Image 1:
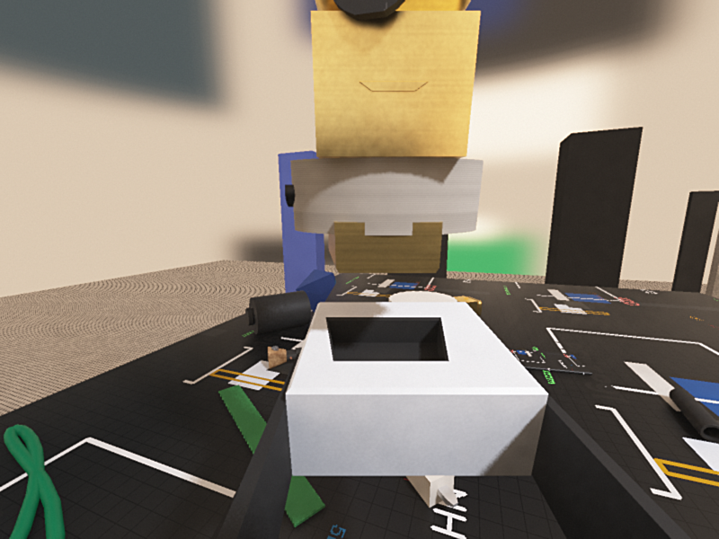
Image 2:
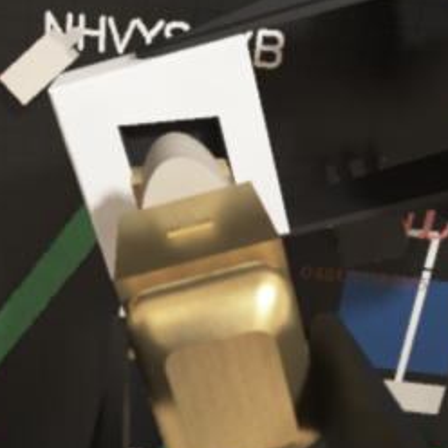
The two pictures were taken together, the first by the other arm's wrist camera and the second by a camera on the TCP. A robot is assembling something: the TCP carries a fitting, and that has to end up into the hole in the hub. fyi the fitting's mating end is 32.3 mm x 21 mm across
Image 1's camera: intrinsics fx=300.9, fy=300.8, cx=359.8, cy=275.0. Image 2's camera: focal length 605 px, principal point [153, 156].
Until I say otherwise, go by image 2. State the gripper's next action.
It's lined up and straight, so push it straight in.
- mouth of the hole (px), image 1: [386, 336]
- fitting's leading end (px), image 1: [384, 262]
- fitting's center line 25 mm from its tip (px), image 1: [386, 165]
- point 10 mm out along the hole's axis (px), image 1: [387, 304]
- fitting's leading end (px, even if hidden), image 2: [192, 216]
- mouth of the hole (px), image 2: [184, 179]
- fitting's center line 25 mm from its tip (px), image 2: [203, 266]
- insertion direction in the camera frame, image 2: [-0.03, -0.30, 0.95]
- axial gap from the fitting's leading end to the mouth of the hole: 22.3 mm
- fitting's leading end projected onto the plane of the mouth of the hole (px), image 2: [185, 183]
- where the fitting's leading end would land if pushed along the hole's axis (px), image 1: [382, 336]
